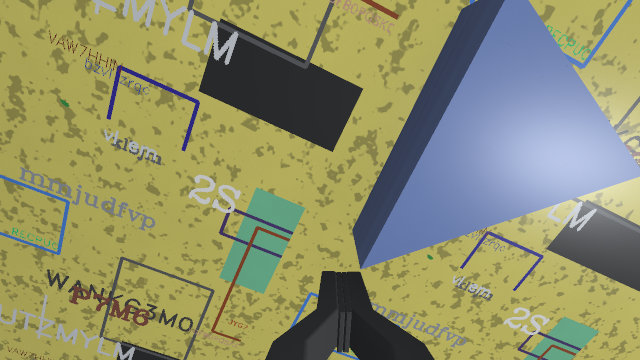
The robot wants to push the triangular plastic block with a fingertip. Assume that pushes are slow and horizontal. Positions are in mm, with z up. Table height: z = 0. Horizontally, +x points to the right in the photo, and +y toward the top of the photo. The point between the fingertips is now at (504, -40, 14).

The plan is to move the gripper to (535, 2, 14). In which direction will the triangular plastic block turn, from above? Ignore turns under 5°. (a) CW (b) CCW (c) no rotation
a

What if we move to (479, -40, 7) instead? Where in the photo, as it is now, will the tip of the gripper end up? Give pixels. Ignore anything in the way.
(286, 279)
